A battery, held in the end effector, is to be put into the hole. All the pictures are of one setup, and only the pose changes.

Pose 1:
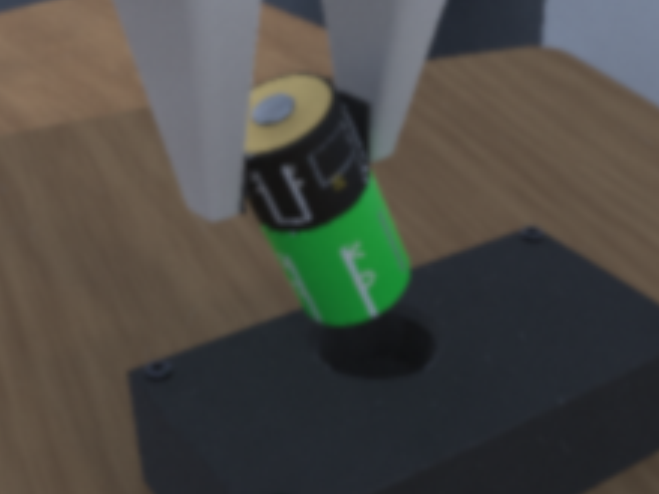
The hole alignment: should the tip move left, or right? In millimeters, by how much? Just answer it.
right, 4.9 mm
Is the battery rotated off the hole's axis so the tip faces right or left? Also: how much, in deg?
right, 18°
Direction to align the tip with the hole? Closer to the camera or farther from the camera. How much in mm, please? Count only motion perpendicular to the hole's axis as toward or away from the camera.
closer, 2.4 mm
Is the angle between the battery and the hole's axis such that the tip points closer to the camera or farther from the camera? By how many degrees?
farther, 14°
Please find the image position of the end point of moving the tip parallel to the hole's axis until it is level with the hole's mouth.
(355, 332)

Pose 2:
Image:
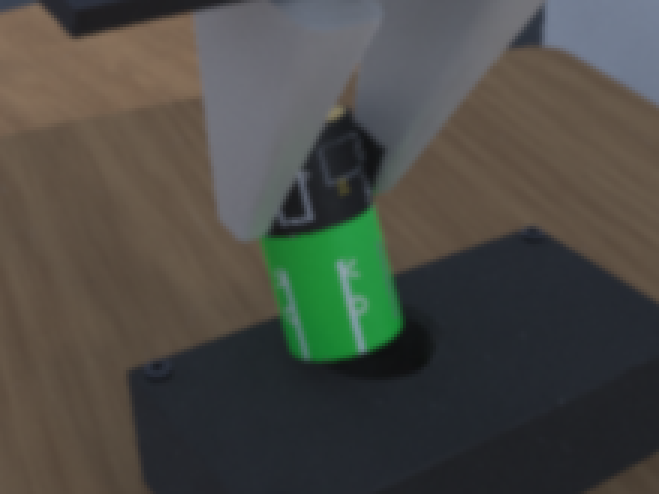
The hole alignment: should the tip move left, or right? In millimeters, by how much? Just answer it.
right, 6.7 mm
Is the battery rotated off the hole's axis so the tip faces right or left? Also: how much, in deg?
right, 14°
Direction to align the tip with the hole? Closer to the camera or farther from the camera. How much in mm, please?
farther, 5.0 mm
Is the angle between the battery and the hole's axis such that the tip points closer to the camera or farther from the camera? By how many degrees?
closer, 12°
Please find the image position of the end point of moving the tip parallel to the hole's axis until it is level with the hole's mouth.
(346, 350)

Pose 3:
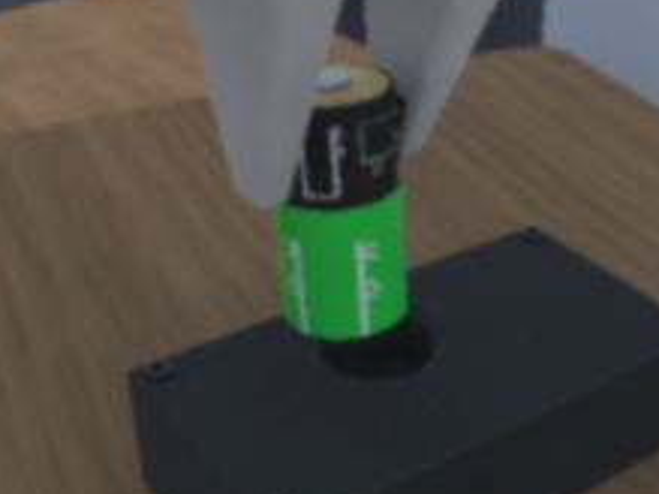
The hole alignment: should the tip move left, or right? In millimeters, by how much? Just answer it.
right, 6.7 mm
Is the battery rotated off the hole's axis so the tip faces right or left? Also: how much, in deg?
right, 4°
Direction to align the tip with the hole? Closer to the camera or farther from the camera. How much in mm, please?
farther, 12.0 mm
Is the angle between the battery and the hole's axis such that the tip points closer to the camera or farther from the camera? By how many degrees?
closer, 2°
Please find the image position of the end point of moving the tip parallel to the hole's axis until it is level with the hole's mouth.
(346, 368)

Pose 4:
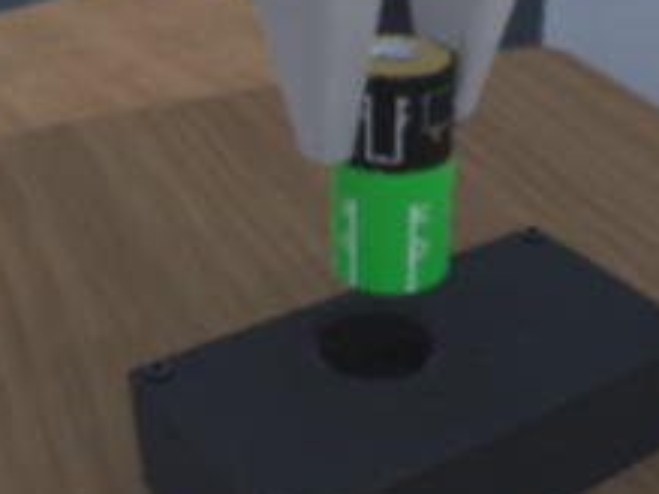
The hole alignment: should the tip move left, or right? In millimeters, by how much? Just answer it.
left, 2.9 mm
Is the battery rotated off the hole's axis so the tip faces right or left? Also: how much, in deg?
0°
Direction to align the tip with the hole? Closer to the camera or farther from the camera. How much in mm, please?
closer, 4.8 mm
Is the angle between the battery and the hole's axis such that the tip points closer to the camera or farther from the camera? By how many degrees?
0°
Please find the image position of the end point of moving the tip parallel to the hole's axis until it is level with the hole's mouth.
(388, 326)

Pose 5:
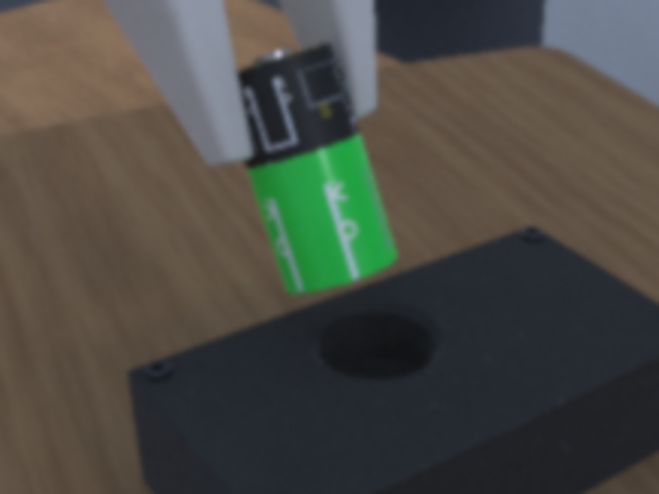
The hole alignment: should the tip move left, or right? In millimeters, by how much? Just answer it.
right, 7.8 mm
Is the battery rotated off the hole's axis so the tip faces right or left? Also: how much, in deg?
right, 17°
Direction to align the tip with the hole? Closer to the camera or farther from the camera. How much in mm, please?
closer, 1.5 mm
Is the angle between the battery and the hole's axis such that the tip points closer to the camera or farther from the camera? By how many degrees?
closer, 20°
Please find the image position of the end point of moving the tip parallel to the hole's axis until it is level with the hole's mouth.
(342, 334)

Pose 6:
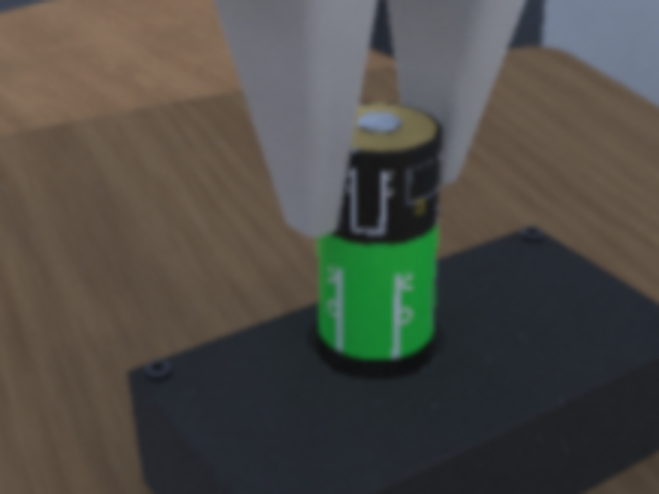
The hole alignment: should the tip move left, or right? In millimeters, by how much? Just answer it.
0.0 mm
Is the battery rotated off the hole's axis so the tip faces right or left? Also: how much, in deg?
0°
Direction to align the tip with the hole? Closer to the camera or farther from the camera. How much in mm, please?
0.0 mm
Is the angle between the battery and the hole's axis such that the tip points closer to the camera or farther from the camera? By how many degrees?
0°
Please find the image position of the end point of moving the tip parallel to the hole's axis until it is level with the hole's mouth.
(375, 338)

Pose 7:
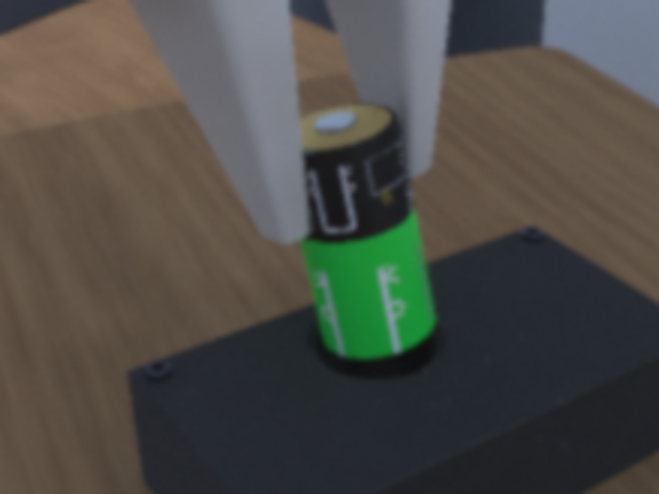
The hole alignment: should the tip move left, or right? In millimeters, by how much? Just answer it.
left, 0.7 mm
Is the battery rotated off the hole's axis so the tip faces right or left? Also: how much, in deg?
right, 11°
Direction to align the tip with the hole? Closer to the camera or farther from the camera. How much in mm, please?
closer, 0.6 mm
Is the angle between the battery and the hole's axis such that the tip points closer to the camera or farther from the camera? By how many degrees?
closer, 3°
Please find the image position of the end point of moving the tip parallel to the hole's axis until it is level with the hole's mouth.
(379, 336)

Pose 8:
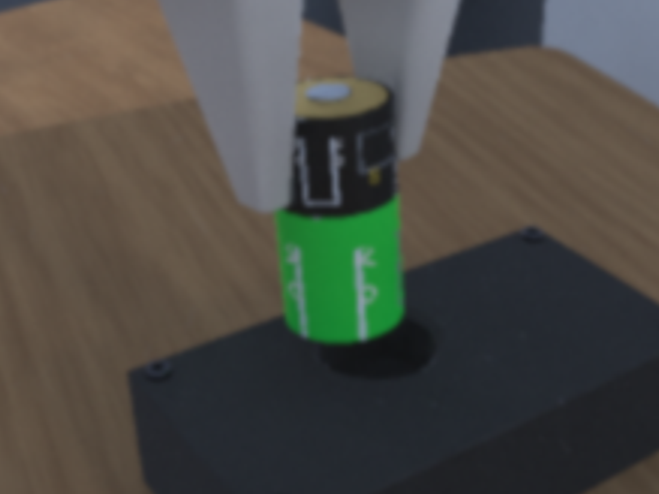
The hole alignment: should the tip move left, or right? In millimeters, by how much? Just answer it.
right, 7.2 mm
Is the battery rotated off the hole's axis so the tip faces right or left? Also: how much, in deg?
right, 4°
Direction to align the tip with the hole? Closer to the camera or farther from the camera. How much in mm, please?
farther, 6.4 mm
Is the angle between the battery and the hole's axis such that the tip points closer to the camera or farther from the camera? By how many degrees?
closer, 3°
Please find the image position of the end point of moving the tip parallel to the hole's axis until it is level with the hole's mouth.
(344, 354)
